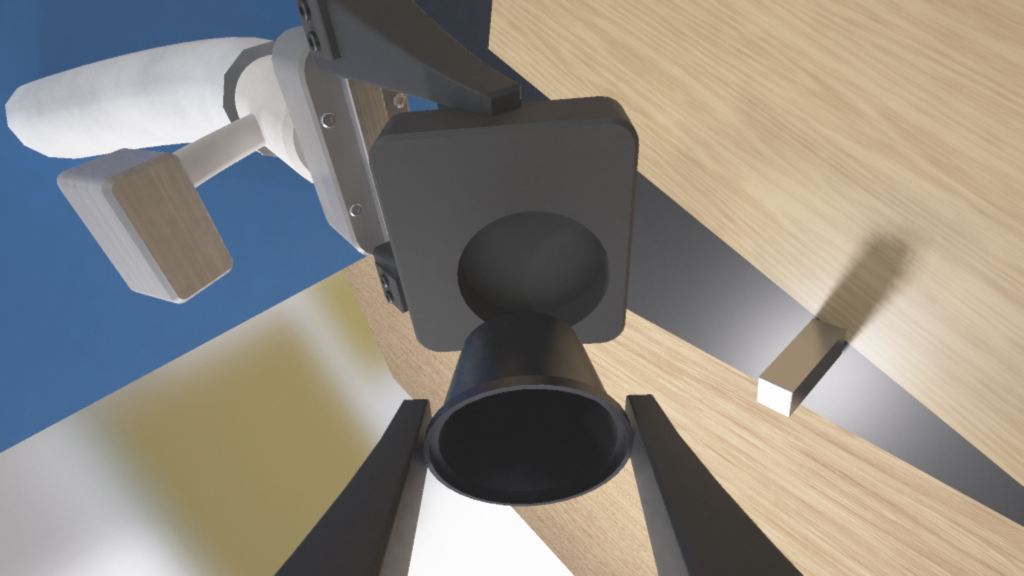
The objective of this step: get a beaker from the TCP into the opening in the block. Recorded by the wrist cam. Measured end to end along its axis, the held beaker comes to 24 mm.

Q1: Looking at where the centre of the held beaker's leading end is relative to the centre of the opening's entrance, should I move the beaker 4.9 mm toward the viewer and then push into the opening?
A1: Not yet. Swing the beaker's tail end 2° to the left, pivoting on its leading end. Then make that move, and slide it straight in.
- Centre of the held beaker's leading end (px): [522, 357]
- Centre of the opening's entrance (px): [533, 279]
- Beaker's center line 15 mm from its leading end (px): [526, 412]
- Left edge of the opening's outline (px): [457, 281]
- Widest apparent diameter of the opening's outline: 153 px
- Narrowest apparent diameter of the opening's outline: 123 px
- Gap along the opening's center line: 22.8 mm
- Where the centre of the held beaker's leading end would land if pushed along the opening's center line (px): [520, 294]
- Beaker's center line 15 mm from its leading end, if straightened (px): [522, 411]
